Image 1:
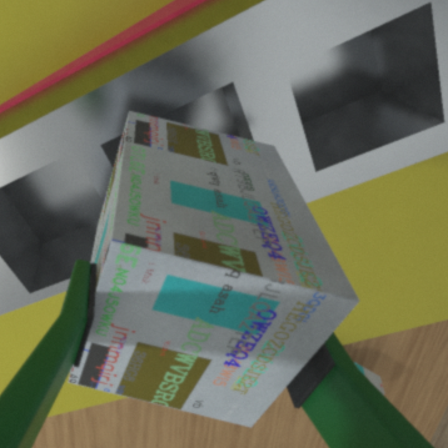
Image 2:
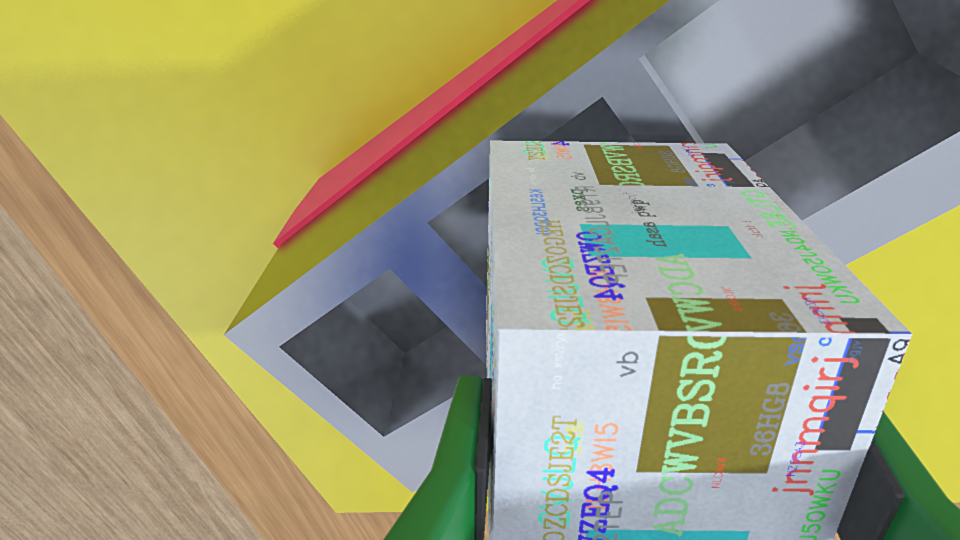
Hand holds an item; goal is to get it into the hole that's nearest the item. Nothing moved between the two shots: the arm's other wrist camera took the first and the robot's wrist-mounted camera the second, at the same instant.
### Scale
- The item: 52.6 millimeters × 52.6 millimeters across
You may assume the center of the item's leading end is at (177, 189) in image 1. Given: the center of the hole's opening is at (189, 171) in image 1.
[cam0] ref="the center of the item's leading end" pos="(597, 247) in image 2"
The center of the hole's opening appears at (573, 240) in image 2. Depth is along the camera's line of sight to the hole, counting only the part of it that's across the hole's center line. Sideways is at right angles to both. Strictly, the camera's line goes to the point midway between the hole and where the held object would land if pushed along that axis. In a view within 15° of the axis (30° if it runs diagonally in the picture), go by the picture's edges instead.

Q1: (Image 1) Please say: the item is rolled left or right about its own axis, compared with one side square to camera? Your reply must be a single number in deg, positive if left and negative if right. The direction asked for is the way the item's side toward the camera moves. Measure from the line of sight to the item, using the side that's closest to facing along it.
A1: -22.6
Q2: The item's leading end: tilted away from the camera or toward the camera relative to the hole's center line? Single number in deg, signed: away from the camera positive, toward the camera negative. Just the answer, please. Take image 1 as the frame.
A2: -0.6
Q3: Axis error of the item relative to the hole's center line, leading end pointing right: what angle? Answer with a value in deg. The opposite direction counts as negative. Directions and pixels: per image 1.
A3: 4.9
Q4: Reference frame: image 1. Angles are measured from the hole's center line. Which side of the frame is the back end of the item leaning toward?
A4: Left
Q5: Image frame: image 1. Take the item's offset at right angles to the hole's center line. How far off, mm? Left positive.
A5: 6.2 mm
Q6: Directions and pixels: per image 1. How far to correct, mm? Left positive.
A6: -6.2 mm
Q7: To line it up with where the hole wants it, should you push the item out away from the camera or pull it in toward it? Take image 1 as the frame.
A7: Pull in
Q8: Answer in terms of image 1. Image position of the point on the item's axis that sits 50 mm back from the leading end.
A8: (185, 277)
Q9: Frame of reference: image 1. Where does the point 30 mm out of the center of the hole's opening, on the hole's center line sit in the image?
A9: (202, 210)
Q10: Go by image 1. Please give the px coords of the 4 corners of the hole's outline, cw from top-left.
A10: (100, 144), (233, 81), (274, 197), (154, 242)
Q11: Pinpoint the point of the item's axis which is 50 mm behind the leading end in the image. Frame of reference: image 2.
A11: (639, 375)
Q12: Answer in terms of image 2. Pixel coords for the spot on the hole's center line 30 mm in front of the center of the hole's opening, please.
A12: (580, 308)
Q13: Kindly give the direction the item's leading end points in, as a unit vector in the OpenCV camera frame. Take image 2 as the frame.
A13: [0.00, -0.48, 0.88]
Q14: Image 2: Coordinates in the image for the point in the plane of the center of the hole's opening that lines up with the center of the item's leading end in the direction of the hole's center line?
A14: (594, 227)
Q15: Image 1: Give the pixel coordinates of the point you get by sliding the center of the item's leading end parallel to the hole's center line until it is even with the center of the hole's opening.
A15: (174, 177)
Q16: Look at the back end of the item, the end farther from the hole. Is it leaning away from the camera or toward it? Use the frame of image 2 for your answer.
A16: Toward it
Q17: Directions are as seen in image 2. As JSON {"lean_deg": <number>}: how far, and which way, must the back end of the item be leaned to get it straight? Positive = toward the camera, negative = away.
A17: {"lean_deg": -2.3}
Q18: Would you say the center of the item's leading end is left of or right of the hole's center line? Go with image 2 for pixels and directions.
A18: Right
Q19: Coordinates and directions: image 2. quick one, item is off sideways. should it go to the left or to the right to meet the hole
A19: to the left
